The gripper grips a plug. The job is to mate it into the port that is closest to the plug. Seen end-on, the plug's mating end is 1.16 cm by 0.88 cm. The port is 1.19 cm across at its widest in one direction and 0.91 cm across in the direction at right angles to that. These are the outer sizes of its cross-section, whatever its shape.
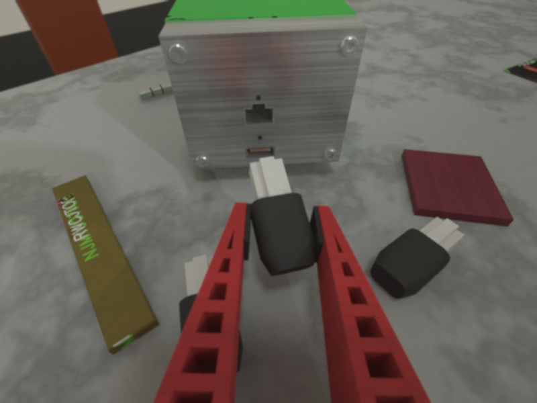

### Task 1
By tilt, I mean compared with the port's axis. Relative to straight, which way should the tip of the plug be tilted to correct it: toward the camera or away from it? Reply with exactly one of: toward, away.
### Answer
away
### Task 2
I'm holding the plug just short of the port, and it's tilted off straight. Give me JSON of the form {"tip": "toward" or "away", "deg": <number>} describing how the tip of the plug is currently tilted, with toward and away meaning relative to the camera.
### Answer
{"tip": "toward", "deg": 22}
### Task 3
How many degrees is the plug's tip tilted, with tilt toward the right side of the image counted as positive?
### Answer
-8°
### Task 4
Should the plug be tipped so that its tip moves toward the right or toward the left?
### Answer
Its tip should move toward the right.
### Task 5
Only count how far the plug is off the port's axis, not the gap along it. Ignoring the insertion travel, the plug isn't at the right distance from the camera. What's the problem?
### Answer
It's too far from the camera.
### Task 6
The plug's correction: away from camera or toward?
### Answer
Toward the camera.
